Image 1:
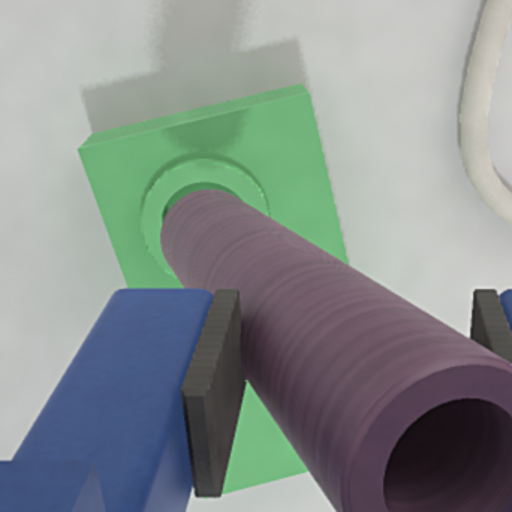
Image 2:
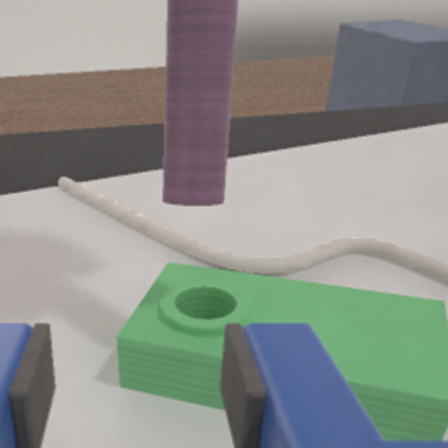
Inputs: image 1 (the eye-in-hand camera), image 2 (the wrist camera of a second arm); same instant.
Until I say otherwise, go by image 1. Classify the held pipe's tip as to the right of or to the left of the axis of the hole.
Right
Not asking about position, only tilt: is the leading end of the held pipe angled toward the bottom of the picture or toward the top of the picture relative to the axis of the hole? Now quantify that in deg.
5 degrees down
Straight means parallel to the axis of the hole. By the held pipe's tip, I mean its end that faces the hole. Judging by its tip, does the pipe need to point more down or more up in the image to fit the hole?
up
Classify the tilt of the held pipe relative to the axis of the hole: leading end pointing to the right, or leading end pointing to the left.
Left
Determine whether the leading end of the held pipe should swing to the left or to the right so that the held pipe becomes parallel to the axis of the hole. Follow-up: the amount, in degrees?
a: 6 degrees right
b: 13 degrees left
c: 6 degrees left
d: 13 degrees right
d
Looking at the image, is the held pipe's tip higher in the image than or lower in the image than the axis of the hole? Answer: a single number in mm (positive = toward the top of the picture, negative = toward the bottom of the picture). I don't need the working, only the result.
6.0
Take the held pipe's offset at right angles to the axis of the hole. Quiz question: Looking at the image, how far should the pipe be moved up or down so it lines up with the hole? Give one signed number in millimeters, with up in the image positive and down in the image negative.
-6.0 mm
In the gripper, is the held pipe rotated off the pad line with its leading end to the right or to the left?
Left
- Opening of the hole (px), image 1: (206, 226)
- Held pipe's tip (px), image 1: (210, 238)
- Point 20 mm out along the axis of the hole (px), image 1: (203, 255)
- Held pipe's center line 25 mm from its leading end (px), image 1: (243, 270)
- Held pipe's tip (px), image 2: (193, 201)
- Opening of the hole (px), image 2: (205, 302)
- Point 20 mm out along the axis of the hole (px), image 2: (208, 240)
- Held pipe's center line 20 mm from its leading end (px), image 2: (196, 121)
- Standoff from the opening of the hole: 29.6 mm
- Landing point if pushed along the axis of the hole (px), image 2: (190, 294)
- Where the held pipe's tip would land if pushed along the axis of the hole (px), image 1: (213, 197)
